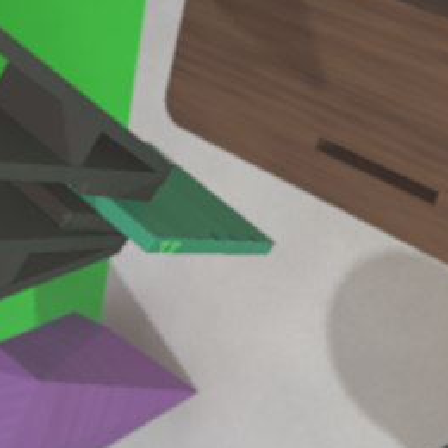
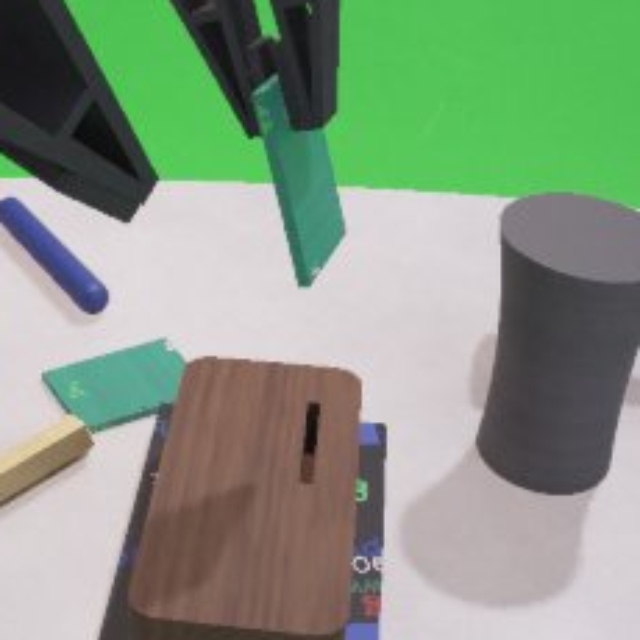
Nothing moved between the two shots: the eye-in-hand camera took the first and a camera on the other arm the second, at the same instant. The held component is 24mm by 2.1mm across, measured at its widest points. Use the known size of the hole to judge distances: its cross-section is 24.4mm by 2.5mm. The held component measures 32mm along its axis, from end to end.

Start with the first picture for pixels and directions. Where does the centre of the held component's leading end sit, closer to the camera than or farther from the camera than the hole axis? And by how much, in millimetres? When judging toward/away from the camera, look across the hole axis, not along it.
farther, 1.3 mm
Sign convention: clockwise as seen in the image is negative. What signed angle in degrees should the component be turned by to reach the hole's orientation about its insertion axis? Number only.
12
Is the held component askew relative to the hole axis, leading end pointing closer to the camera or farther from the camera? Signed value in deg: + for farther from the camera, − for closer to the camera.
+16
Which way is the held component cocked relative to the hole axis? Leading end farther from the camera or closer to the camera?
farther
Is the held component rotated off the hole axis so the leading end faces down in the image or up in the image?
down
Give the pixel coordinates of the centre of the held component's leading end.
(207, 197)
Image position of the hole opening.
(374, 169)
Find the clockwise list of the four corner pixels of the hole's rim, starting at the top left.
(318, 135), (439, 191), (434, 206), (314, 149)
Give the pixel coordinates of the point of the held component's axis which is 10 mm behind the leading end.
(172, 193)
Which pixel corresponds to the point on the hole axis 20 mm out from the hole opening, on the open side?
(300, 184)
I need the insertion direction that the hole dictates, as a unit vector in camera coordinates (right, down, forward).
[0.68, -0.18, 0.71]
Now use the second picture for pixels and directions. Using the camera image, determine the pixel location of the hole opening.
(310, 441)
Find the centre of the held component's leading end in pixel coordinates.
(324, 260)
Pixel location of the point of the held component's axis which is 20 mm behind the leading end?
(297, 145)
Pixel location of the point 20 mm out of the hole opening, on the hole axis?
(317, 351)
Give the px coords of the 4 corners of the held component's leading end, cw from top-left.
(335, 235), (347, 234), (310, 288), (298, 289)
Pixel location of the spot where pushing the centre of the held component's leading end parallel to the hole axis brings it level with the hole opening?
(309, 446)
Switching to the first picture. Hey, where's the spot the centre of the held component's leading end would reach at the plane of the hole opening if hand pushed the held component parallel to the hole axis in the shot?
(366, 166)
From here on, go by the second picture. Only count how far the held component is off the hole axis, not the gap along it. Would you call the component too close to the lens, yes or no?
Yes
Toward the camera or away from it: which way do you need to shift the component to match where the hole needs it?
Away
